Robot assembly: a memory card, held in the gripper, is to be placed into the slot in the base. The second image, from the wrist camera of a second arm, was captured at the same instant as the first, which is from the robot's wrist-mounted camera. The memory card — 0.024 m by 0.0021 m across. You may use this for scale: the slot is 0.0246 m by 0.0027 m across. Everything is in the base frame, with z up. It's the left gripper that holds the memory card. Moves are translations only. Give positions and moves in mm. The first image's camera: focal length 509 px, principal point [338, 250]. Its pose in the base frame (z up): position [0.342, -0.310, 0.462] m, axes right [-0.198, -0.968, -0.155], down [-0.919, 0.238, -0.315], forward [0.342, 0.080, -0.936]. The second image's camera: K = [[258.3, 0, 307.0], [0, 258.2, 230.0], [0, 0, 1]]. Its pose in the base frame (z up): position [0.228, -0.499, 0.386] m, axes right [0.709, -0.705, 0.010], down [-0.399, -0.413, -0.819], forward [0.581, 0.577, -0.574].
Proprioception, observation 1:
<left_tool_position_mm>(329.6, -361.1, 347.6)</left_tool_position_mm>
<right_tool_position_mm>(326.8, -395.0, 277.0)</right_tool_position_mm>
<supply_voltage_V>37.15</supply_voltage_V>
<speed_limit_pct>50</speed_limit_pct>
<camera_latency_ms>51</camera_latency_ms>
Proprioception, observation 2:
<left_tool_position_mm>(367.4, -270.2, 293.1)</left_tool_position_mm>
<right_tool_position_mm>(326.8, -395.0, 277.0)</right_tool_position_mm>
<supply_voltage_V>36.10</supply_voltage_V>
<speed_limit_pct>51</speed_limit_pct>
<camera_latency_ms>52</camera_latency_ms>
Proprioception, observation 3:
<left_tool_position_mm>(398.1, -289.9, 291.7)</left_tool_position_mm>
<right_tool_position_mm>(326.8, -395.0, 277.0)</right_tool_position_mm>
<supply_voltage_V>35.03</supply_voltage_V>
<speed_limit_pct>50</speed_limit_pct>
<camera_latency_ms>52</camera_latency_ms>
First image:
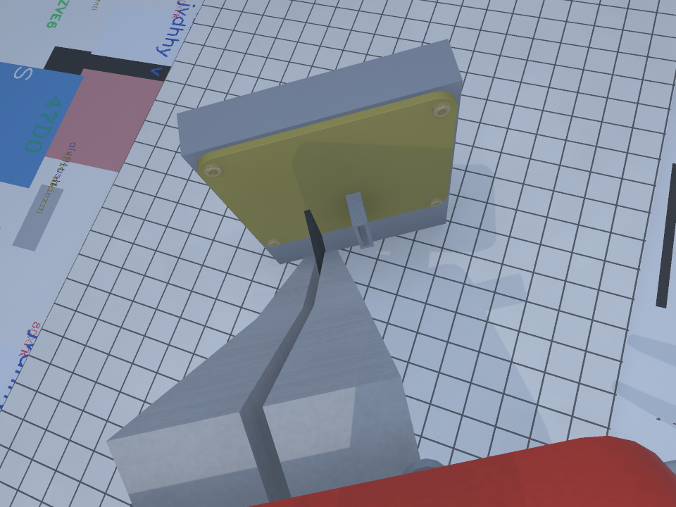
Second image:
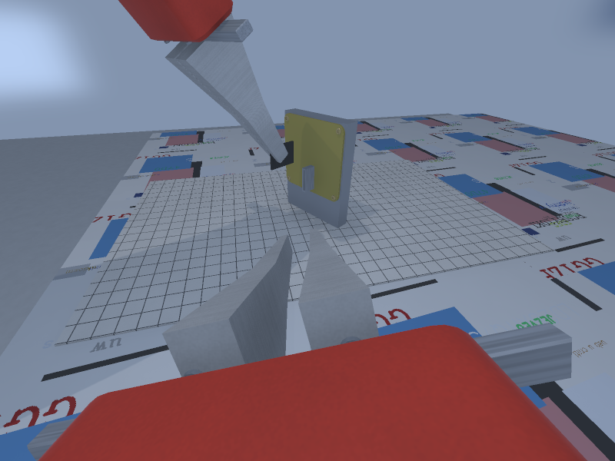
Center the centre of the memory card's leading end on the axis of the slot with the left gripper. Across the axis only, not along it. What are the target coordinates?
(398.1, -305.9, 262.8)

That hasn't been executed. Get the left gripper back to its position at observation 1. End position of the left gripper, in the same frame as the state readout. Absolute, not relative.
(329.6, -361.1, 347.6)
